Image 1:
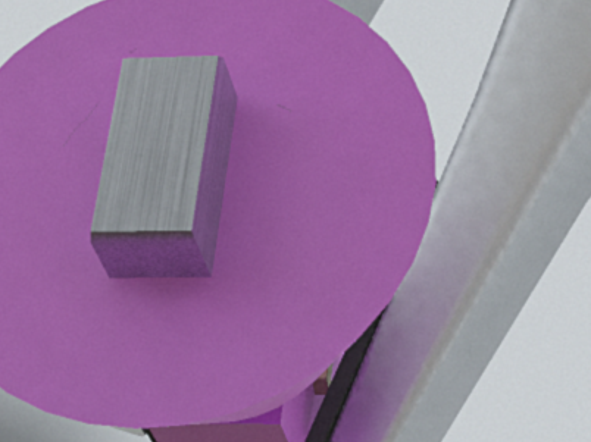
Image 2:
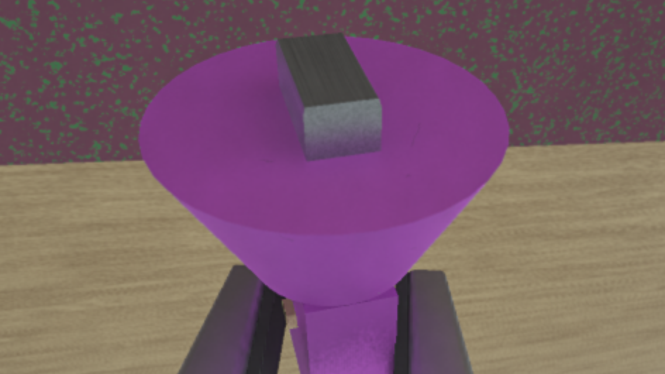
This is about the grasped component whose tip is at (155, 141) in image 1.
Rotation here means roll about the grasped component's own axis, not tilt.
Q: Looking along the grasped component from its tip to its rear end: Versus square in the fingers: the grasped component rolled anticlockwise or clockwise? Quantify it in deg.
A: 17° anticlockwise
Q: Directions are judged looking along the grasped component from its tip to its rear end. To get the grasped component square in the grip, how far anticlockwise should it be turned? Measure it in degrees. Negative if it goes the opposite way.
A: -17
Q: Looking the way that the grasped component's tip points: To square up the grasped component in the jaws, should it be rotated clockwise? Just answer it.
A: No
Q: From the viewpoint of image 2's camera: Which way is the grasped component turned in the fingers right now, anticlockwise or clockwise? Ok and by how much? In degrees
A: 17° anticlockwise
